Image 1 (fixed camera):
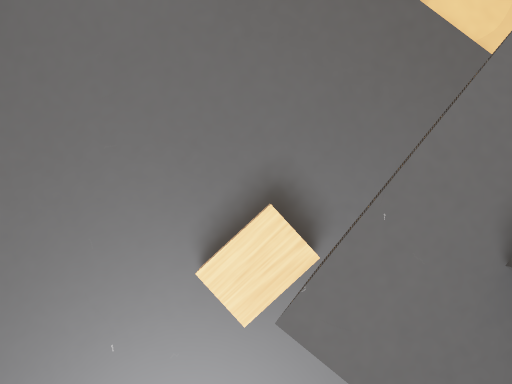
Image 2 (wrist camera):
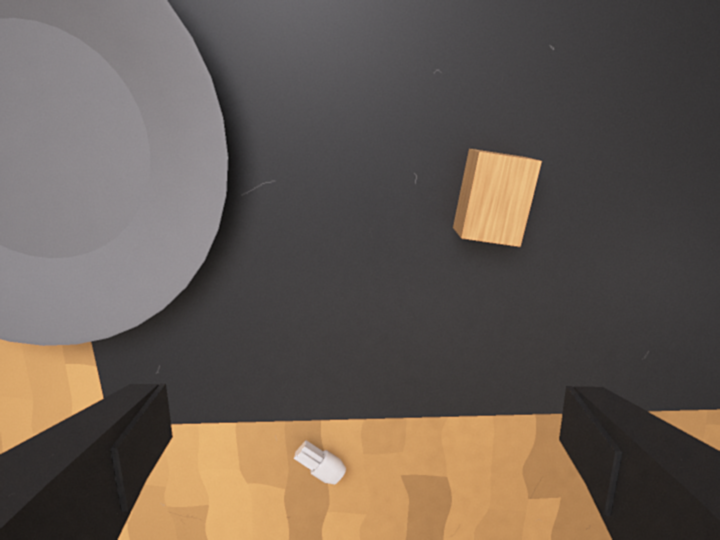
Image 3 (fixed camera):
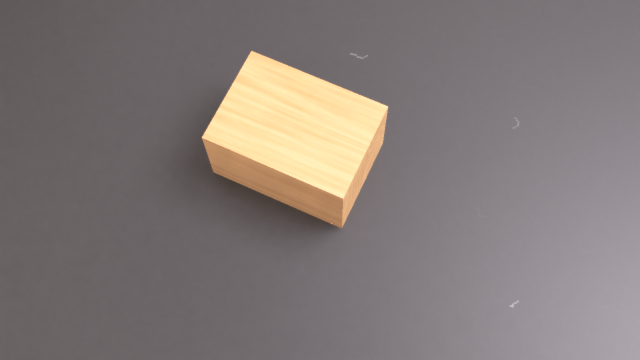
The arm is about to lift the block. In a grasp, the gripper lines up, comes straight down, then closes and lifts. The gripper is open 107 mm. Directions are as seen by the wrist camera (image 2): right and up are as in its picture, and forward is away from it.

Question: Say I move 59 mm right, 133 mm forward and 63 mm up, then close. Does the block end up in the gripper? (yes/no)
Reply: yes

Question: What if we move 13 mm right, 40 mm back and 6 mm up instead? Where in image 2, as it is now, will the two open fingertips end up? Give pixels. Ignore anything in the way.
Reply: (157, 435) and (716, 439)

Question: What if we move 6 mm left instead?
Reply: (149, 410) and (541, 412)
